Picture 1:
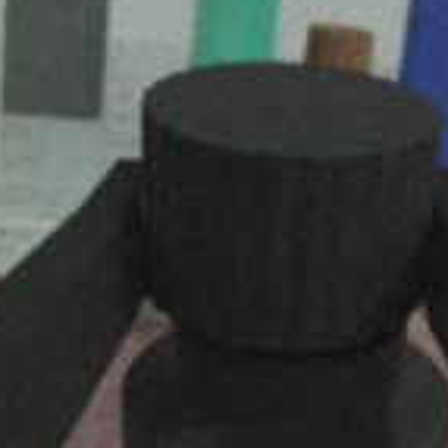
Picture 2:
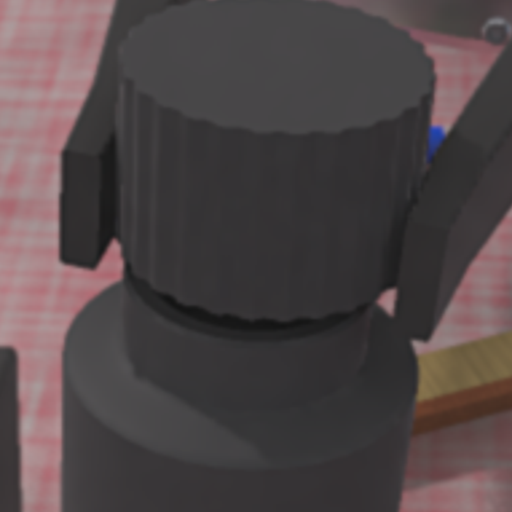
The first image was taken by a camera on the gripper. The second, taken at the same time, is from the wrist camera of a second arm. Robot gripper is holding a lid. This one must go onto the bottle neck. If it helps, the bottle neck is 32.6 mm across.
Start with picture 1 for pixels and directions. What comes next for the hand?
Move the lid 1.6 mm to the right and 1.6 mm away from the viewer. Then guide it straight on.
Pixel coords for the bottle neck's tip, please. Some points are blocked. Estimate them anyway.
(291, 302)
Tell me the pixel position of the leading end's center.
(281, 278)
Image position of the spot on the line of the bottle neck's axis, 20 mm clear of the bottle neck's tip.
(297, 167)
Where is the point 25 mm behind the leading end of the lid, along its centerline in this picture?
(293, 104)
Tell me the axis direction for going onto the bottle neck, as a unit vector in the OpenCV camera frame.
[-0.04, 0.93, 0.36]
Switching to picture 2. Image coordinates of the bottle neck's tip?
(249, 271)
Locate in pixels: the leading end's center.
(266, 238)
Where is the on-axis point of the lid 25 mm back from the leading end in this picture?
(277, 60)
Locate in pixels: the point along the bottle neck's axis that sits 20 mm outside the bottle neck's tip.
(260, 135)
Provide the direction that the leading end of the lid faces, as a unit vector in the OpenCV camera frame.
[-0.07, 0.81, 0.58]
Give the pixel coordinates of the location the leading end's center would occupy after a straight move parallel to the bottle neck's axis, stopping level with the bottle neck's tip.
(264, 267)
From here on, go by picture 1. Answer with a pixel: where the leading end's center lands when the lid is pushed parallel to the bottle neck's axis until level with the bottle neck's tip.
(280, 307)
